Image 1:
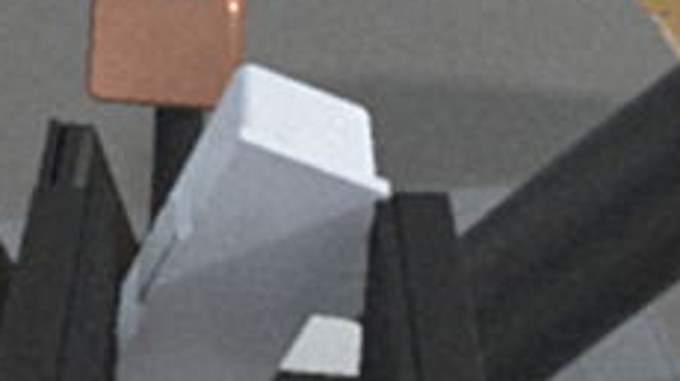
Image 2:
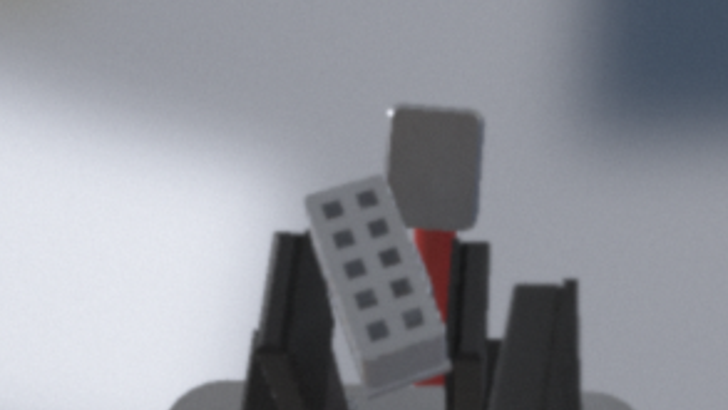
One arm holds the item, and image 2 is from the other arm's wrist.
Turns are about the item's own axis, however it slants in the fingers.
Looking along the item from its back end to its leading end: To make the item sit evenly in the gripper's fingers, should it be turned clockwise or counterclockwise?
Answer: counterclockwise
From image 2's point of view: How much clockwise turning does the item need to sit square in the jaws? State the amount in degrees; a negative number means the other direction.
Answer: 23.6
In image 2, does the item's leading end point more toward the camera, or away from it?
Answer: toward
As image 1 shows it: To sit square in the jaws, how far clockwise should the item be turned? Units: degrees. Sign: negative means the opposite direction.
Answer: -23.6
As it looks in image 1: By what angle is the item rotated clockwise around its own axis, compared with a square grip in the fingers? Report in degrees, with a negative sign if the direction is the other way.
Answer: 23.6
